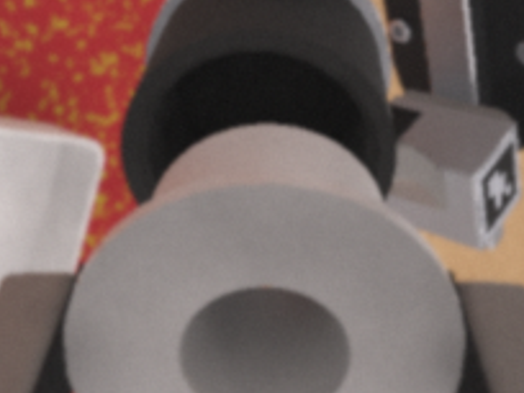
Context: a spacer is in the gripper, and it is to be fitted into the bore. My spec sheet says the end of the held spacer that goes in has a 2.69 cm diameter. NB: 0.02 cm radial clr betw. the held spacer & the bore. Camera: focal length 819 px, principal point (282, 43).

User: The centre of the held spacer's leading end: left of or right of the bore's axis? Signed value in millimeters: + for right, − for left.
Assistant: +2
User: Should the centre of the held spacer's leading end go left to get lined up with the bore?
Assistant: Yes
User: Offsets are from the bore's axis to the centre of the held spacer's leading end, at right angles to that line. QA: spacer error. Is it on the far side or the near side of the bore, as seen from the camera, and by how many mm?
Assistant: Far side, 4 mm
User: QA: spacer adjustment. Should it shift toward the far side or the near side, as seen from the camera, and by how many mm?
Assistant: Near side, 4 mm
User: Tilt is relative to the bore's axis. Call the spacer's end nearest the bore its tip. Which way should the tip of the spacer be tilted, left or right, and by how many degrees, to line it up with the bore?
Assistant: Right, 2.0 degrees
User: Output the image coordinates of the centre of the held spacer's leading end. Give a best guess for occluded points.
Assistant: (267, 230)
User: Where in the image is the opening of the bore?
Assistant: (257, 157)
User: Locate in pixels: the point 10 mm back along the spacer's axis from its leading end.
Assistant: (266, 288)
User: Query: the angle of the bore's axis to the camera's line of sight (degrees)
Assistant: 30.9
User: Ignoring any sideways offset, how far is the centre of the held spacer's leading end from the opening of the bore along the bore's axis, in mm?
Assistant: 9 mm
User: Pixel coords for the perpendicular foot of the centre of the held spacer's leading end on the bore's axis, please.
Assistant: (252, 200)
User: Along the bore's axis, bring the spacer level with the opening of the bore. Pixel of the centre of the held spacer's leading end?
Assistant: (271, 186)
